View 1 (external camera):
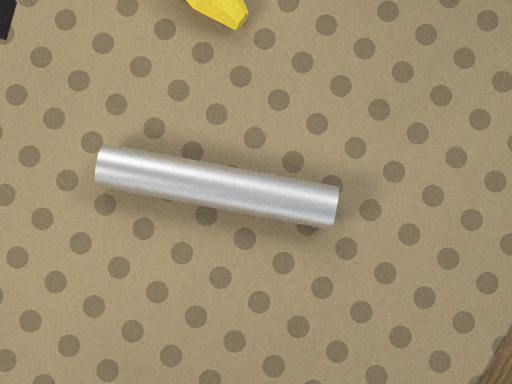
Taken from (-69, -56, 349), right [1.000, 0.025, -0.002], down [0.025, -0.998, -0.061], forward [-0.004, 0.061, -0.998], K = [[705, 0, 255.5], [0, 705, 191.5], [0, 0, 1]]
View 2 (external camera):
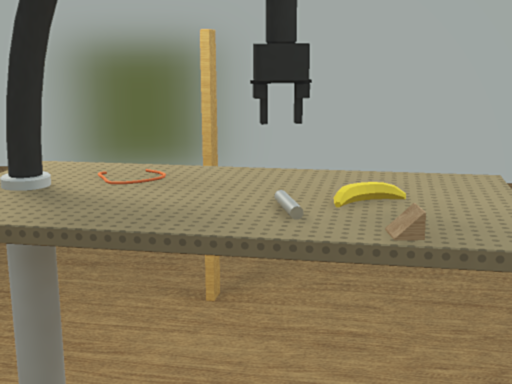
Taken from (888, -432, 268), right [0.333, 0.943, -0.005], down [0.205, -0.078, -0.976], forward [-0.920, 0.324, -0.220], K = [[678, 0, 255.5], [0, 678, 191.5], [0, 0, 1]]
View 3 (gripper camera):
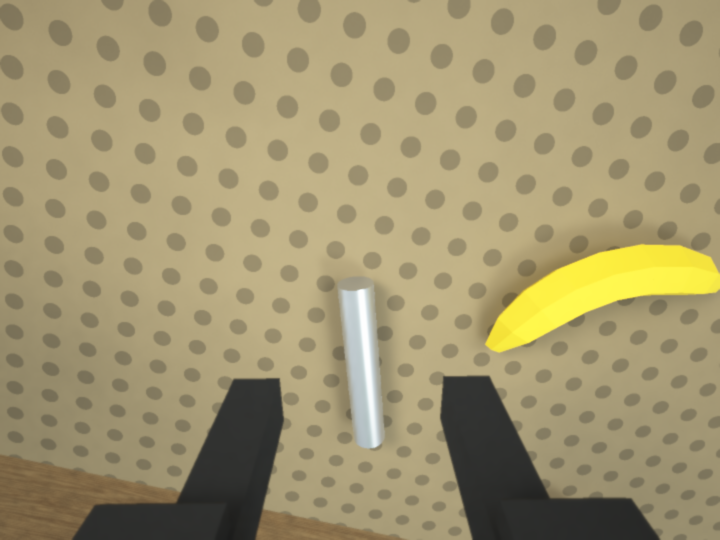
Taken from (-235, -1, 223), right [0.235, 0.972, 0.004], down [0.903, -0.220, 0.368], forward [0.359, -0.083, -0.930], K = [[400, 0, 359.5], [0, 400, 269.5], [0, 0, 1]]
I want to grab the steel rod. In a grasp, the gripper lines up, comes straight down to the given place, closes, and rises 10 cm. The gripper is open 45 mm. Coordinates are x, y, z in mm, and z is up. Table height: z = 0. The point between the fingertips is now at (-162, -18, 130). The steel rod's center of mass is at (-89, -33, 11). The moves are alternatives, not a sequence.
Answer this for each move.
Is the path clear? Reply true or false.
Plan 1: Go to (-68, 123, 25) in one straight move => true
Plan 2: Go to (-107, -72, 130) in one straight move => true
